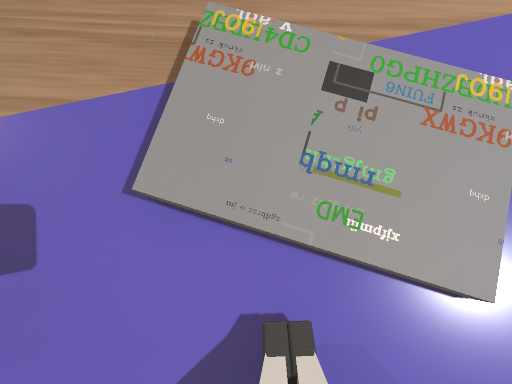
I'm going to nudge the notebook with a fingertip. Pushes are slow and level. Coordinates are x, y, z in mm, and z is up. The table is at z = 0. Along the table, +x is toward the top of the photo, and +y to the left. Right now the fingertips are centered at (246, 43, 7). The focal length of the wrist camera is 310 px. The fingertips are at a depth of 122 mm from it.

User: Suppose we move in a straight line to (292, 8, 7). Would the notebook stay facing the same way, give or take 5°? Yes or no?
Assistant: No

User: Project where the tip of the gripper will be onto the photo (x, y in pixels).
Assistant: (365, 215)

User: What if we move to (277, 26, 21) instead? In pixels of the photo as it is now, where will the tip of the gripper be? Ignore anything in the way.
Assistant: (333, 249)

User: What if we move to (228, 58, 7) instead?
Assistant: (247, 381)

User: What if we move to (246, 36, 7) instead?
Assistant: (302, 332)
